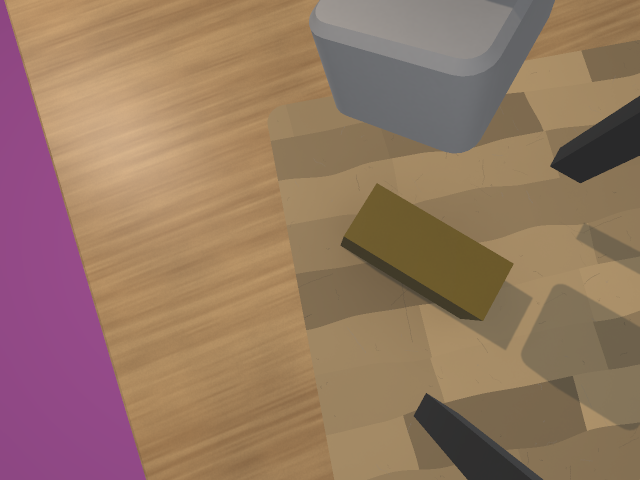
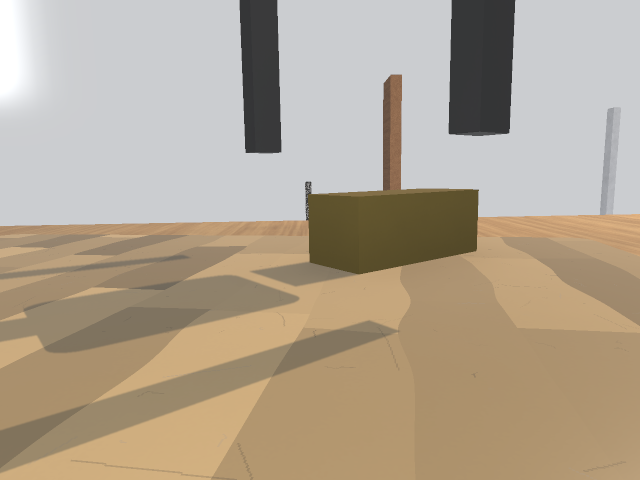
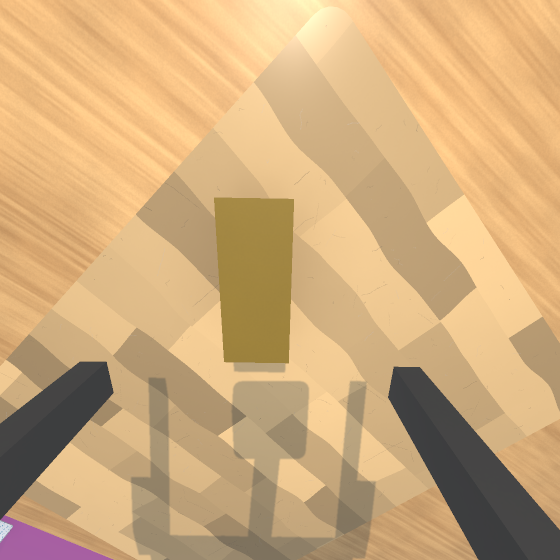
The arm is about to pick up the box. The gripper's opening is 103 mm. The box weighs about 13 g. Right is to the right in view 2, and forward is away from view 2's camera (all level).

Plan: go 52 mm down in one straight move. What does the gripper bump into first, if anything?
The table
